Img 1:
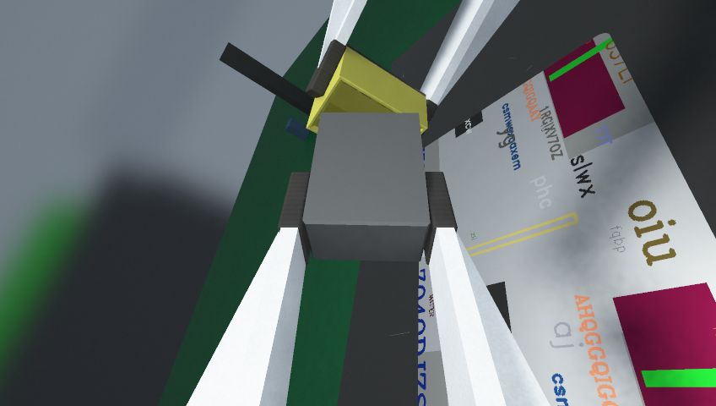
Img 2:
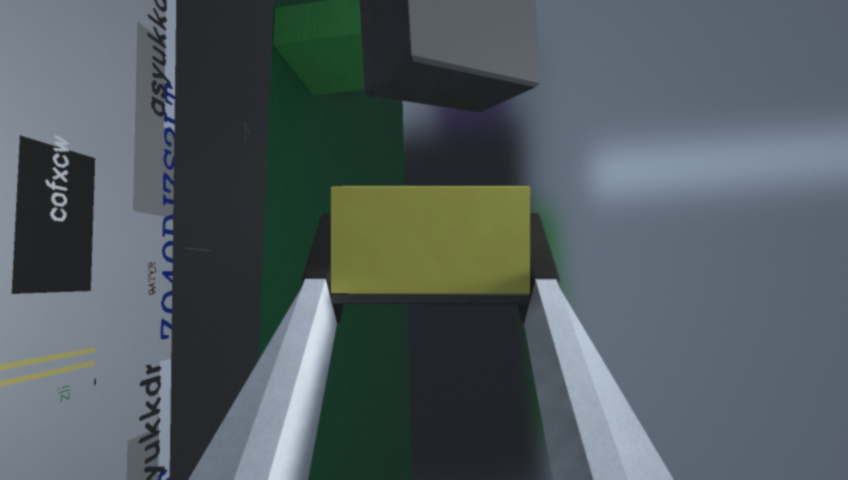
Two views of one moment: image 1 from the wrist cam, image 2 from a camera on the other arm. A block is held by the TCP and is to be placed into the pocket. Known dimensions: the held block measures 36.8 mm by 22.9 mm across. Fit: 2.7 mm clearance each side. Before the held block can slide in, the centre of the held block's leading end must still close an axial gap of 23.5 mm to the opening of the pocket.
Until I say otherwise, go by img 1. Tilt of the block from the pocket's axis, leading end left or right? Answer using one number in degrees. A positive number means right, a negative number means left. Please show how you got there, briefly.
Leading end at [369, 134]
50 mm back along its center line: [366, 241]
If it were straight, that would be at [358, 238]
The difference has a component of 8.2 px right
At about 3.19 px/mm, that's 8.2 / 3.19 = 2.6 mm
Its tail end leans asin(2.6 / 50) = 3° that way, so its leading end points left
Final answer: -3

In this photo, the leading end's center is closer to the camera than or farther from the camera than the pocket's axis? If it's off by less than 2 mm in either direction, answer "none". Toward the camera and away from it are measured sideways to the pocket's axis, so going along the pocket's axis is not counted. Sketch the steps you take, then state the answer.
Img 1: leading end at [369, 134], pocket at [365, 128]
Img 2: leading end at [452, 91], pocket at [430, 193]
Let g be the gap along the axis, d the offset away from img 1's camera, and s the offset to the right in img 1
s ≈ 2.0 mm
In img 1 it looks 2.2 mm out along the axis: 0.62 g + 0.78 d - 0.01 s = 2.2
In img 2 it looks 25.0 mm out along the axis: 0.99 g - 0.1 d + 0.05 s = 25.0
Solving: g = 23.5 mm, d = -15.9 mm
Final answer: Closer

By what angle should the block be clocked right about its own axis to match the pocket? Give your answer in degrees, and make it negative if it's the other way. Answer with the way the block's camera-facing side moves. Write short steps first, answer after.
Across its leading end, its midline runs from [326, 134] to [413, 135]
Matched to the pocket, that would run from [330, 115] to [404, 152]
So it's rolled about 33° left
Final answer: 33
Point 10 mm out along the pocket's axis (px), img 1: [364, 142]
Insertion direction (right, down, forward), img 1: [0.09, -0.77, 0.63]
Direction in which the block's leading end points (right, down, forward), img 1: [0.04, -0.79, 0.61]
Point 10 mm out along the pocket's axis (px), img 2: [430, 158]
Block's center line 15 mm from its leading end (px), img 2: [449, 30]
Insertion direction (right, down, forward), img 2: [0.00, 1.00, 0.00]
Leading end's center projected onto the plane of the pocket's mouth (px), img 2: [452, 186]
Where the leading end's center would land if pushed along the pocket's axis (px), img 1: [373, 100]

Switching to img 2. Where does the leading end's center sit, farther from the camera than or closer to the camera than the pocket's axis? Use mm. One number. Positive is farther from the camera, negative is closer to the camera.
-14.9

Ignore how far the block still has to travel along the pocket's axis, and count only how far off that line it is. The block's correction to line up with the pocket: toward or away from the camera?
Away

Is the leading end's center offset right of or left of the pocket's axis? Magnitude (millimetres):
6.0 mm right

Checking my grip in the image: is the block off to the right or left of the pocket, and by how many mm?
Right, 6.0 mm
